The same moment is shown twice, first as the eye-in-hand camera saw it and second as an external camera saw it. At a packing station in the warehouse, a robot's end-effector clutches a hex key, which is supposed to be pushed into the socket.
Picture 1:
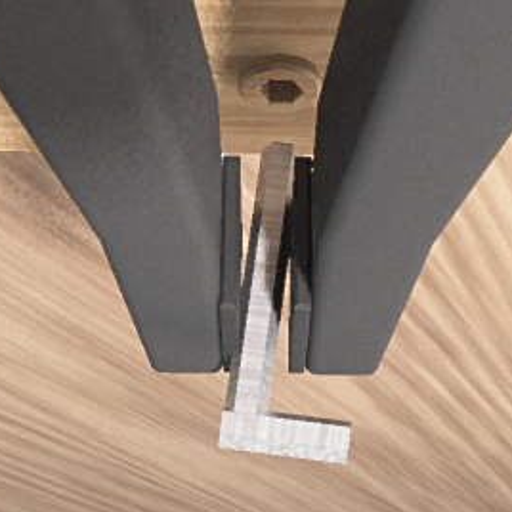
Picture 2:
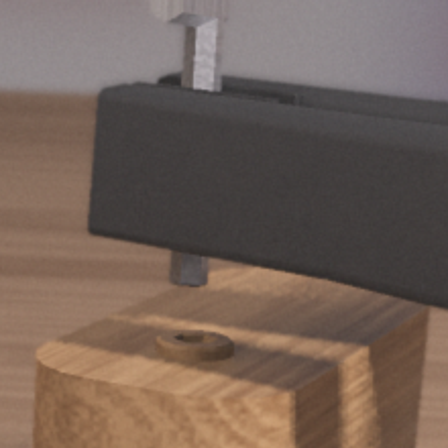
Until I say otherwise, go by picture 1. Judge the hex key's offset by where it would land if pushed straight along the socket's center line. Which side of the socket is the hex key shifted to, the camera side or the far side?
The far side, 1.2 mm.
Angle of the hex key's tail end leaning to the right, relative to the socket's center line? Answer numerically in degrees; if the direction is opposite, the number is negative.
-6.9
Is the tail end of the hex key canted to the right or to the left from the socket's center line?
left
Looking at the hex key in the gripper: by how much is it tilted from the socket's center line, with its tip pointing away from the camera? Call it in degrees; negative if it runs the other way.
-2.9
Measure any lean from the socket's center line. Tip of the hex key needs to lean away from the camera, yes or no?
Yes
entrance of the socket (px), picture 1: (279, 92)
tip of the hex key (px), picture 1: (282, 150)
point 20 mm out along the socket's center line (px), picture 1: (277, 269)
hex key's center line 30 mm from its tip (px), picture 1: (243, 427)
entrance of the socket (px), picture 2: (195, 338)
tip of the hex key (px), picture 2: (188, 285)
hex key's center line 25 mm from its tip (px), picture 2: (202, 56)
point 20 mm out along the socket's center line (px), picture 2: (207, 160)
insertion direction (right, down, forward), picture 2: [-0.03, 0.95, 0.32]
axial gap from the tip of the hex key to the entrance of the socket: 6.0 mm
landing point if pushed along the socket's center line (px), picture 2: (184, 337)
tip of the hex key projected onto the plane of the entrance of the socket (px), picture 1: (283, 98)
